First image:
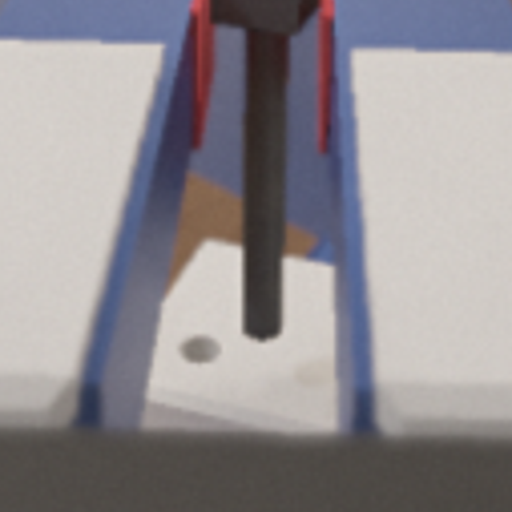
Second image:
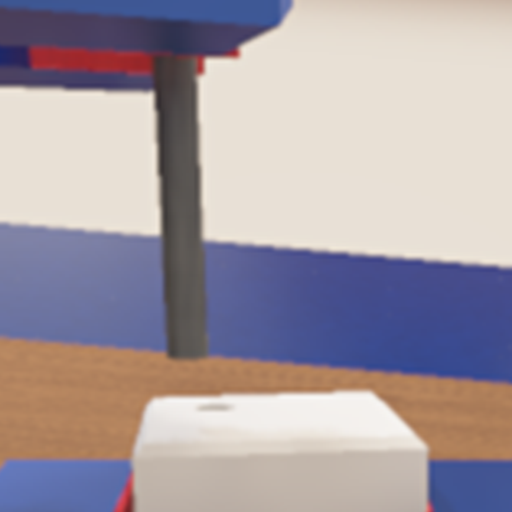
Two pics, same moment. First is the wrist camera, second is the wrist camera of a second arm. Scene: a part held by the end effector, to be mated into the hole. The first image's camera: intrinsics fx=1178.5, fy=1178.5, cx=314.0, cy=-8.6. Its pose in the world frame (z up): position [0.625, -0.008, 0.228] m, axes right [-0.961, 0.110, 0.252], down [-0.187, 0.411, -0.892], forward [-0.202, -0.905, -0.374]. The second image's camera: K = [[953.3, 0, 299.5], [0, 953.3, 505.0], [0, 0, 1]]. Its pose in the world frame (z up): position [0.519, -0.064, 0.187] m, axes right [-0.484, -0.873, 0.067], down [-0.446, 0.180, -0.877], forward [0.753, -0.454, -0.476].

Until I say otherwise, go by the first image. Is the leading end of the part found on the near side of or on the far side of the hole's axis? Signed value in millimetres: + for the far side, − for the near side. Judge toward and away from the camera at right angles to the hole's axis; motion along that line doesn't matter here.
-4.9
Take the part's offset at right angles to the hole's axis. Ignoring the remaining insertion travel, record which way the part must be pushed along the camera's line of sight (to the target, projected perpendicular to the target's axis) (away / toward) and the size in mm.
Away, 4.9 mm
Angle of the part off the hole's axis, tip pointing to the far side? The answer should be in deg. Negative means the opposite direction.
0
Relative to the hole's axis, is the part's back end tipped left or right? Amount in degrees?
0 degrees
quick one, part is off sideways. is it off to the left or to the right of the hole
to the right
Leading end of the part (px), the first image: (262, 328)
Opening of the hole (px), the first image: (201, 348)
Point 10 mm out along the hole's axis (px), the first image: (200, 266)
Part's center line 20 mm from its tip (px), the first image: (265, 147)
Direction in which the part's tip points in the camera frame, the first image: [-0.03, 0.93, 0.38]
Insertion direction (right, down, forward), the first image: [-0.03, 0.93, 0.38]
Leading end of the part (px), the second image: (187, 357)
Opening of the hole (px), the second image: (214, 407)
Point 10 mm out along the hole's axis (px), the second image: (211, 311)
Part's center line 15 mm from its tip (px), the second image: (180, 195)
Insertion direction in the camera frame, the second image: [0.01, 0.96, 0.28]
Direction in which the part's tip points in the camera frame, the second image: [0.01, 0.96, 0.28]
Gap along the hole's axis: 6.3 mm
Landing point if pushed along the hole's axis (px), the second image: (190, 421)
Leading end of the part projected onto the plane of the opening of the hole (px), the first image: (261, 380)
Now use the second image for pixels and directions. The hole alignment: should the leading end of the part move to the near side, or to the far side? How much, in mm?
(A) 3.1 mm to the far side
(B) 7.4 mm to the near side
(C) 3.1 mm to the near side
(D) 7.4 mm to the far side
D
